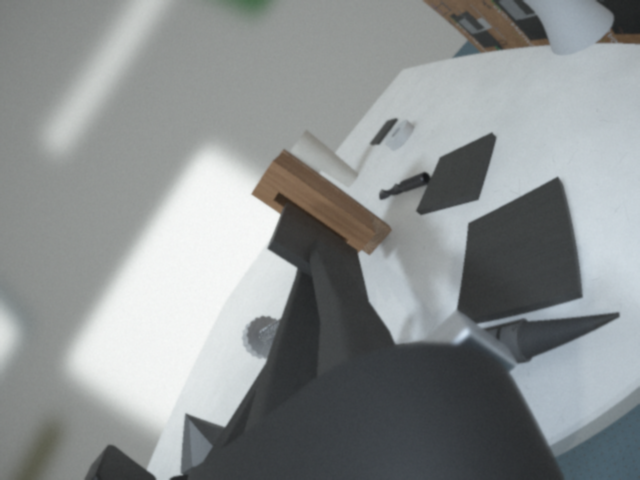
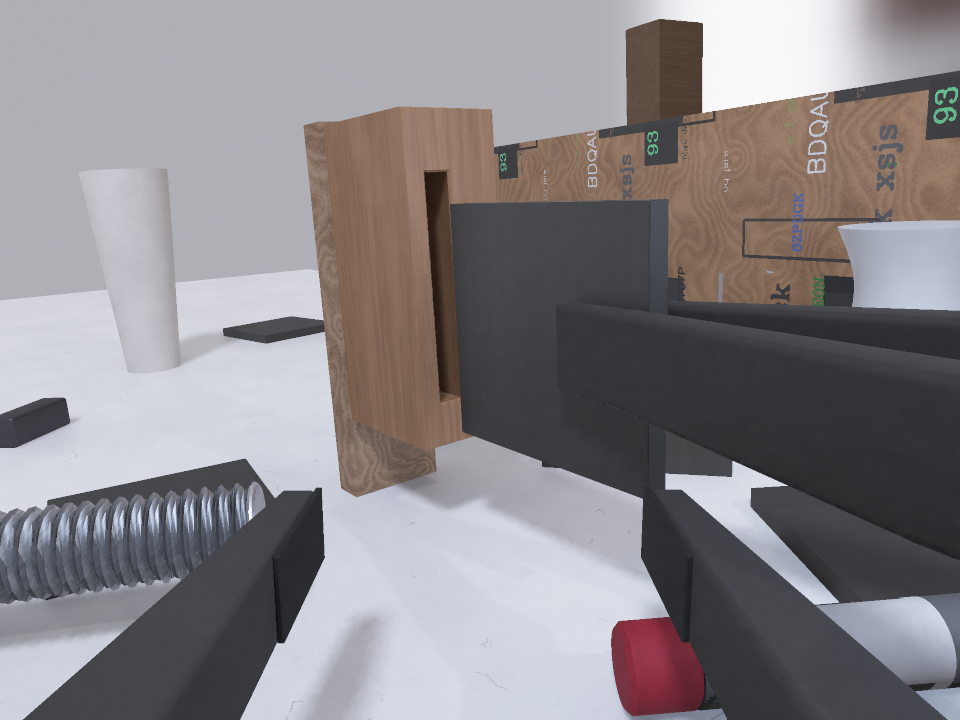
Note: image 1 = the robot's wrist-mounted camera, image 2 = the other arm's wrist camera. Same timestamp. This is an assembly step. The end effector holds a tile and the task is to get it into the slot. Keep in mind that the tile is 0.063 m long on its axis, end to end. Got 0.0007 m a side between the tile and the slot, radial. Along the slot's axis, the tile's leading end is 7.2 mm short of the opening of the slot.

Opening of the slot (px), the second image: (444, 289)
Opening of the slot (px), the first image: (311, 220)
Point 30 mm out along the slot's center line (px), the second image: (517, 298)
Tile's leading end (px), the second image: (464, 320)
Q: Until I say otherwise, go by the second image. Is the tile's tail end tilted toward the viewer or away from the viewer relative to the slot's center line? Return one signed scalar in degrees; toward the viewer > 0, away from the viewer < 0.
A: -1
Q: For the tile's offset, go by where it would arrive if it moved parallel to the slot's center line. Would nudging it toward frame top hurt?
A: No
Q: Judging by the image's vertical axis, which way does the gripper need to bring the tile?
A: Up
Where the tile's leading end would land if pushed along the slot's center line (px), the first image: (321, 226)
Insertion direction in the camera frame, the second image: [-0.61, -0.14, 0.78]
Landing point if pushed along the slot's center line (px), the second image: (448, 317)
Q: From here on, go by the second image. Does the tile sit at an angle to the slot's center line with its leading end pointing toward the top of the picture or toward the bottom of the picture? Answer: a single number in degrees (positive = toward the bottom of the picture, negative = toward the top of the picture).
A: -1
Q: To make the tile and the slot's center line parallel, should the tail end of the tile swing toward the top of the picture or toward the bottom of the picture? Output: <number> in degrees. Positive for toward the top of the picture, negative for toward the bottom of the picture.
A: 1
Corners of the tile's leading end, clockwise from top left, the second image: (449, 204), (467, 202), (478, 426), (461, 431)
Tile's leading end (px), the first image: (321, 229)
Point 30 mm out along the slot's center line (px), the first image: (309, 238)
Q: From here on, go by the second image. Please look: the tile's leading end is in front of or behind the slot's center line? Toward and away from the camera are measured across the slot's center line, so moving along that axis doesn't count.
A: Behind
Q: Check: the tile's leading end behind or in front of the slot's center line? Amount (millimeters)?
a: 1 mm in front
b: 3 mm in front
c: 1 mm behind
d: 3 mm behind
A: d
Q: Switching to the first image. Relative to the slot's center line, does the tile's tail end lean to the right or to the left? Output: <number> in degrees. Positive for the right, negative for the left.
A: 1
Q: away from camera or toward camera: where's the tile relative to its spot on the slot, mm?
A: away from camera, 3 mm
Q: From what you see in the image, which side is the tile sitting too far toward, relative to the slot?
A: The right
